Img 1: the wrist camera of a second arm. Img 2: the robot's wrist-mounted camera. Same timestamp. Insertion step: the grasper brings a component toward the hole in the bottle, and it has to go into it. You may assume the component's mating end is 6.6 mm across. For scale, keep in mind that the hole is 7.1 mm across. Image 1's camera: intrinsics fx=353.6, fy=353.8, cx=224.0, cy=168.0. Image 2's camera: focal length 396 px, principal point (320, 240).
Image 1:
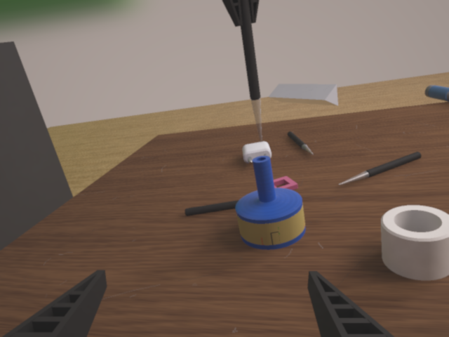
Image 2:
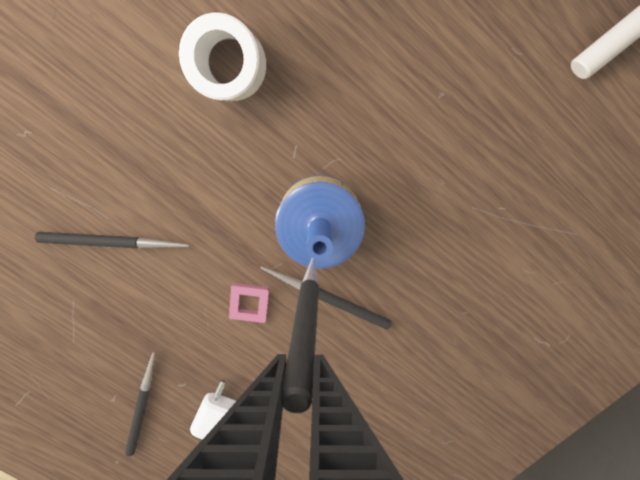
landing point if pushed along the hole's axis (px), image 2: (313, 250)
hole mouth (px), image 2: (319, 248)
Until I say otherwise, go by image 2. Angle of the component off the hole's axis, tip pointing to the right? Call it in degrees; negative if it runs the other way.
1
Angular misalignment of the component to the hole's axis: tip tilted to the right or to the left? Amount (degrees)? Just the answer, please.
right, 1 degree
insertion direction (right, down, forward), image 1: [0.19, 0.92, 0.36]
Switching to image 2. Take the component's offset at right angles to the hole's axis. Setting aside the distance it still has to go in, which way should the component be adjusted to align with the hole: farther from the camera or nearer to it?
Nearer
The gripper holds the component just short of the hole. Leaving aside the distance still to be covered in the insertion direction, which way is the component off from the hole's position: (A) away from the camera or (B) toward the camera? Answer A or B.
A
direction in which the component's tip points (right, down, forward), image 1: [0.16, 0.92, 0.37]
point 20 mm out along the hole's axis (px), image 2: (319, 263)
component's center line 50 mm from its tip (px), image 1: (252, 71)
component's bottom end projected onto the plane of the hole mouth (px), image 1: (263, 157)
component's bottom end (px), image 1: (261, 142)
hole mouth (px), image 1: (261, 159)
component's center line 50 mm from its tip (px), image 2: (307, 309)
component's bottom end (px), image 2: (313, 259)
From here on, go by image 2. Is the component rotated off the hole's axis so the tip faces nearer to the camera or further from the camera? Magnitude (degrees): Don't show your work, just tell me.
further, 1 degree
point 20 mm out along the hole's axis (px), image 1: (256, 133)
